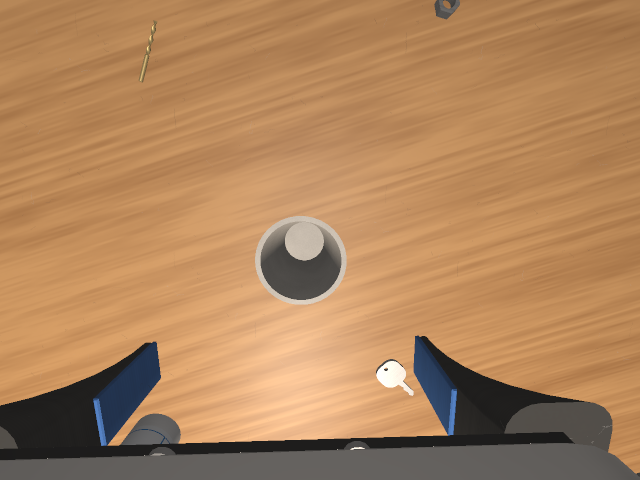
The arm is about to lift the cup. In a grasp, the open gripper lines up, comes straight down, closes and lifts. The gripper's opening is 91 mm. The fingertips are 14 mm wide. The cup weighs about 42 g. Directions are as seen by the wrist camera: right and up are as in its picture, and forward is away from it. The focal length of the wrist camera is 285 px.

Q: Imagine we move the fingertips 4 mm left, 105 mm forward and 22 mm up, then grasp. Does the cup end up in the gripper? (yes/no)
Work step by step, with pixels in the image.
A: Open fingertips: (236, 268) and (361, 266)
Their height above the table: 63 mm
Way in: clear.
The fingers overlap it by 15 mm from their tips.
Width at the pads: 60 mm
Once gripped, the pads press on it head-on.
Weight: about 42 g
Center of mass: (303, 249), 9 mm horizontally from the middle of where it's gripped
The pads can hold that.
Answer: yes

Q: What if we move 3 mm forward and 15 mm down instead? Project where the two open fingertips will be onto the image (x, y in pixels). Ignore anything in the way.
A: (163, 398) and (411, 391)

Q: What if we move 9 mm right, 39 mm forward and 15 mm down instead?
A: (222, 356) and (405, 352)

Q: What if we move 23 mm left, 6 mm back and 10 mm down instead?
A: (81, 396) and (352, 388)

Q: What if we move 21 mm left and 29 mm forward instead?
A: (149, 333) and (348, 328)

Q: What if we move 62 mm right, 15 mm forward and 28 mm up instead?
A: (332, 276) and (552, 272)

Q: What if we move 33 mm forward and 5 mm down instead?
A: (198, 341) and (391, 336)

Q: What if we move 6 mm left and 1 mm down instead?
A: (142, 362) and (397, 356)

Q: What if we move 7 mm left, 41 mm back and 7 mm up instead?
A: (17, 409) and (444, 397)
